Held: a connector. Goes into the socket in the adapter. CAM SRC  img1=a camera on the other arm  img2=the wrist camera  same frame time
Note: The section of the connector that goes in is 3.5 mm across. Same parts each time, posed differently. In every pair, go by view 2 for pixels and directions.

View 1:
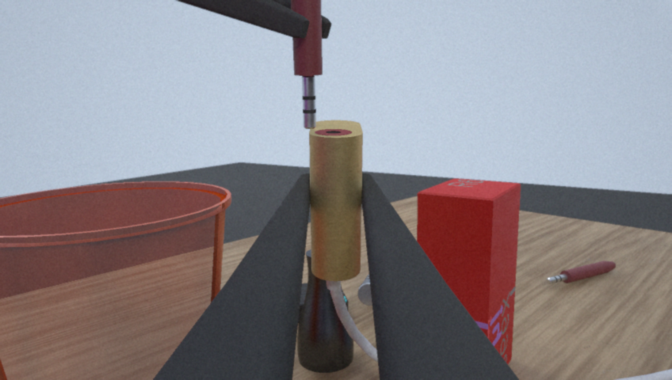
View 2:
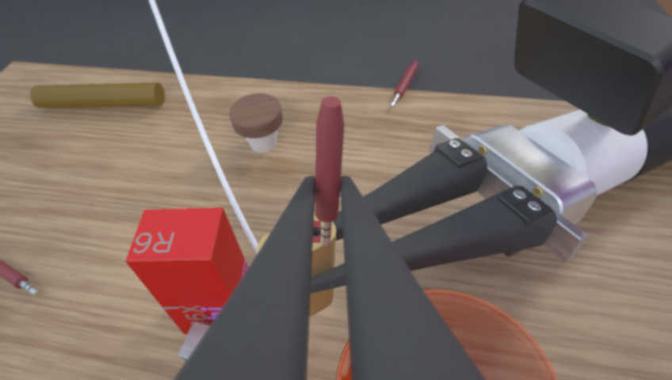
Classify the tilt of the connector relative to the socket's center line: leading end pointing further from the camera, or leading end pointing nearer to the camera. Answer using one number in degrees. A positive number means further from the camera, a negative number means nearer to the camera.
0

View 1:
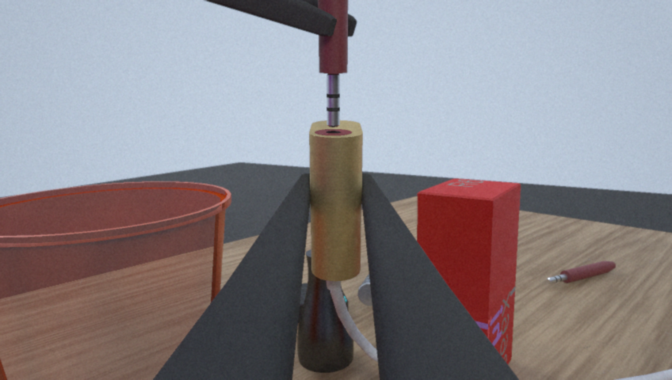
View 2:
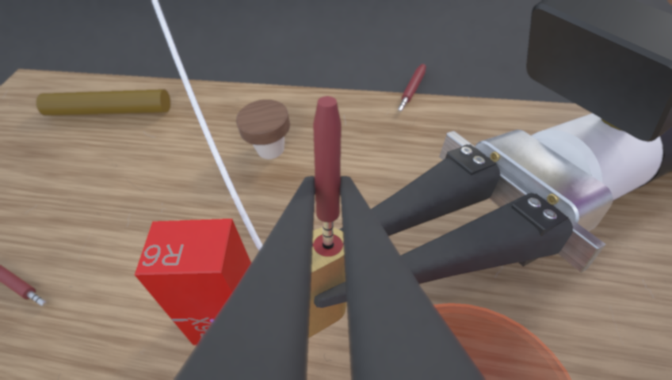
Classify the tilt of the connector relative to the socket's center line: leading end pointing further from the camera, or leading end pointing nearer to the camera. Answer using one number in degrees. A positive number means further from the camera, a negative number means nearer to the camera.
0

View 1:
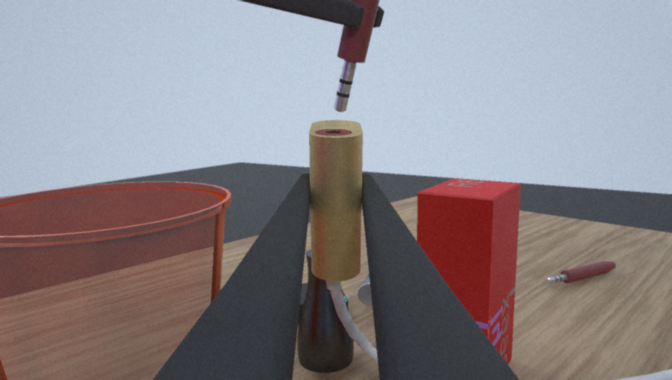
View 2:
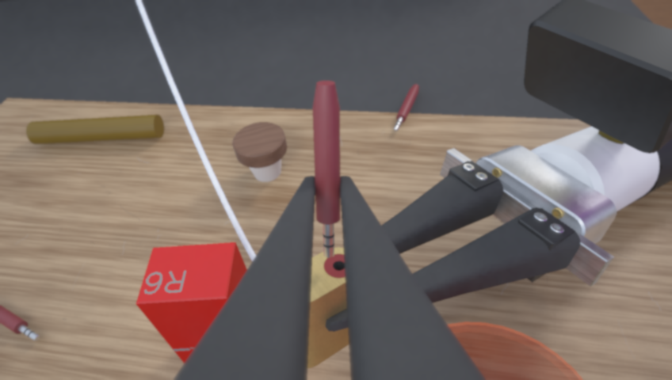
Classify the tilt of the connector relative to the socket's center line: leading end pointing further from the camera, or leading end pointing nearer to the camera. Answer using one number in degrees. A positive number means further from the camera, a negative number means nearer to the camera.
-14

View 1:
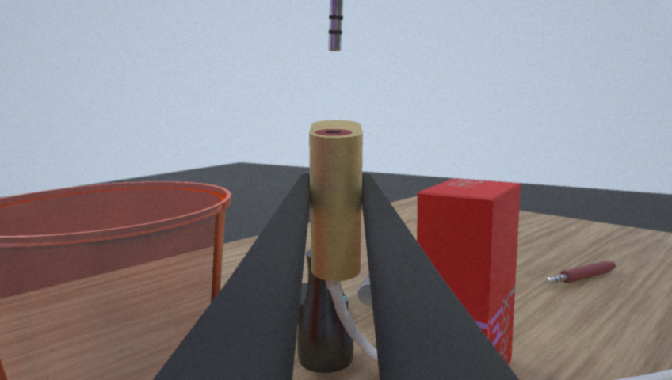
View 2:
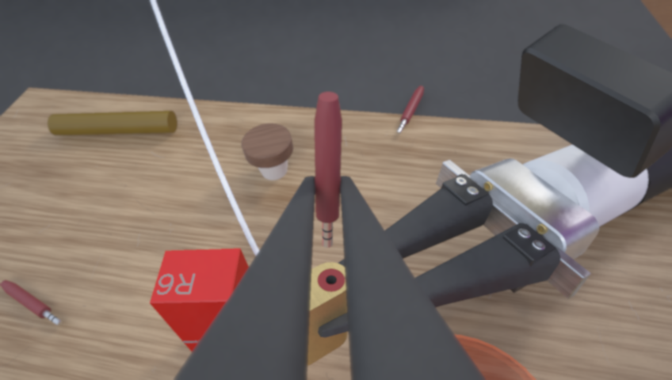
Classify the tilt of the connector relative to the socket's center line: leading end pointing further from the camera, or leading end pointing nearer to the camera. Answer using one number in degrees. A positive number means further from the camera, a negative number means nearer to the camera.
-3

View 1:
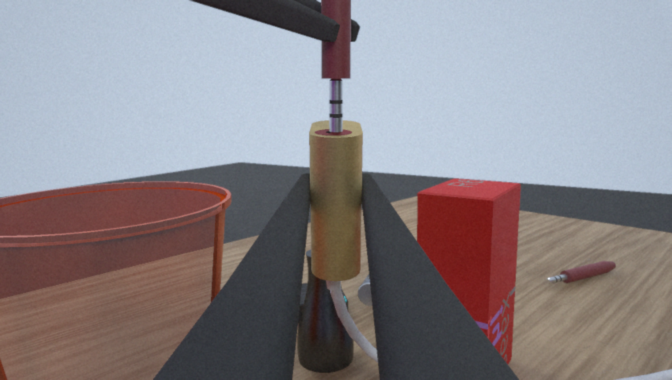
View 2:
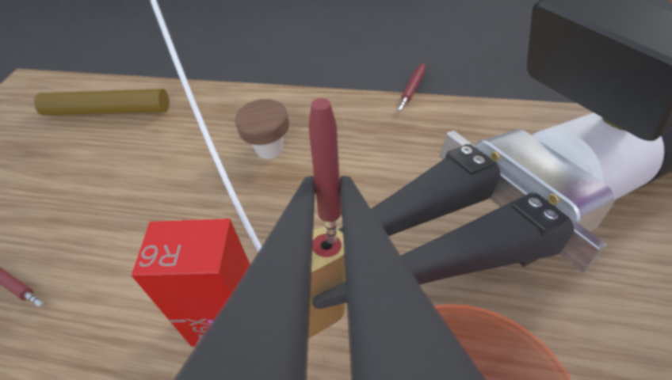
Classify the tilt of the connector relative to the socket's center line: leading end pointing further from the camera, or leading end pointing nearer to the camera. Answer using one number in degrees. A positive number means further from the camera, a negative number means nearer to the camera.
2

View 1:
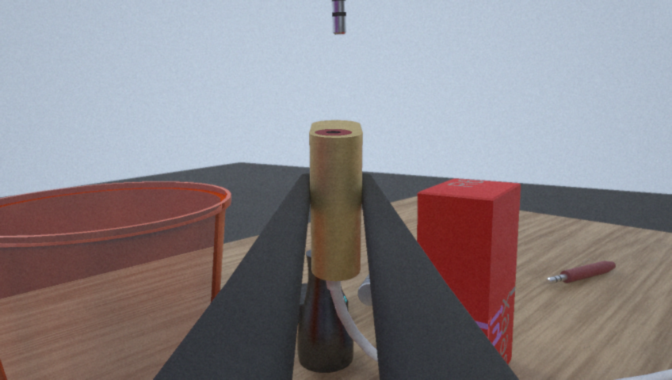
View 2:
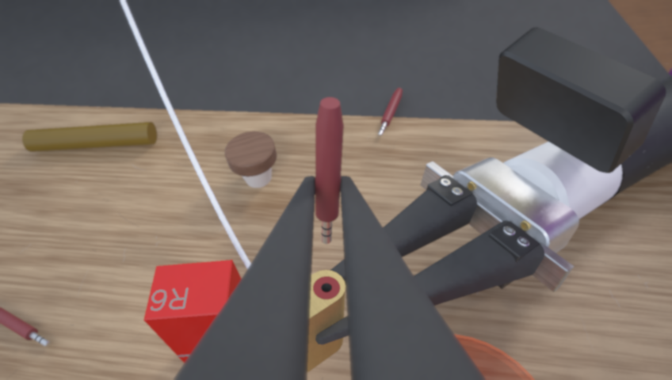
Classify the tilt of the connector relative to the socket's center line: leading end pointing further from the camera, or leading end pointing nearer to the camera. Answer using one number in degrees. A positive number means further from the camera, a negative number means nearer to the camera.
1
